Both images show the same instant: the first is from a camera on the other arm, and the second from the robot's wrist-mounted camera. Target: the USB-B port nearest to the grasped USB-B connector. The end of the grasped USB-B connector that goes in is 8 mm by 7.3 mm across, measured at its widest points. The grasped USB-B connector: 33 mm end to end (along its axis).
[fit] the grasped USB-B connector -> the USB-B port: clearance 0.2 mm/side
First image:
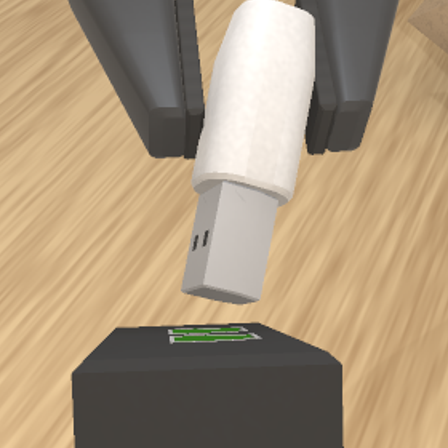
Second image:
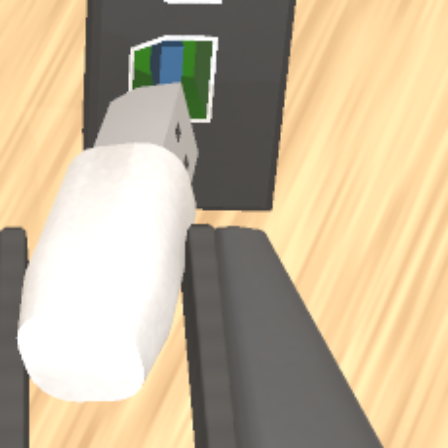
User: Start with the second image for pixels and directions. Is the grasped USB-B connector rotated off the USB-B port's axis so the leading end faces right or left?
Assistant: right
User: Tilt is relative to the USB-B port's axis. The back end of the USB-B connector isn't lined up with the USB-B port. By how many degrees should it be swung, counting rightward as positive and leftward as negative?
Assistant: +15°
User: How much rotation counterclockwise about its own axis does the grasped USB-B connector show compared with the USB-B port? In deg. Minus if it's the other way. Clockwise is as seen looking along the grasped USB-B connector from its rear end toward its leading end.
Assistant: 16
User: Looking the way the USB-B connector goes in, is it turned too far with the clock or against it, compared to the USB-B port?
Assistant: Against it
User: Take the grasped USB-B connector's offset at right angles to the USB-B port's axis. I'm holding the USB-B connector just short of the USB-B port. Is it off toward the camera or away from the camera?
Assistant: It's off away from the camera.
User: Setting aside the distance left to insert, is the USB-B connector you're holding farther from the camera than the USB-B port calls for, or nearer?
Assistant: Farther
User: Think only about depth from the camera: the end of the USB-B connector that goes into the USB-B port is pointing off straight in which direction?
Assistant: Toward the camera
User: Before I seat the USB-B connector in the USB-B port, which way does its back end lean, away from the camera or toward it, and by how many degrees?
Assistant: Away from the camera, by 5 degrees.
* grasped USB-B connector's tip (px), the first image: [221, 296]
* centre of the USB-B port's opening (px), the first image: [206, 330]
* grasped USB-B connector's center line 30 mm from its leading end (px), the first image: [268, 46]
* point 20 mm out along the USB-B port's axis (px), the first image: [201, 147]
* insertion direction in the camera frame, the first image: [0.04, 1.00, 0.08]
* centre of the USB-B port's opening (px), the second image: [171, 79]
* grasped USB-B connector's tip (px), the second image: [153, 120]
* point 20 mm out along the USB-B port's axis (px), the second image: [193, 166]
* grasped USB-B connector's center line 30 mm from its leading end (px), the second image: [89, 328]
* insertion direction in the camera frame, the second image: [0.02, -0.39, 0.92]
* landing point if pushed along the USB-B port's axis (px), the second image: [150, 106]
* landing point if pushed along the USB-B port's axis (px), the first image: [221, 328]
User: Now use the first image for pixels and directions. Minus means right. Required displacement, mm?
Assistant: 2 mm
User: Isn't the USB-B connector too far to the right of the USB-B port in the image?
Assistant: Yes
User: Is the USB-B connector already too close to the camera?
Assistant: No
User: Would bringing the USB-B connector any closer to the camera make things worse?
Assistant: No
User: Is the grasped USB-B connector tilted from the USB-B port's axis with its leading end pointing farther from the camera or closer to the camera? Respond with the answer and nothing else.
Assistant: closer
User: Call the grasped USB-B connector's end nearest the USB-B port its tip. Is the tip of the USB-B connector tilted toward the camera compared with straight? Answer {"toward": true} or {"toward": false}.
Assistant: {"toward": true}
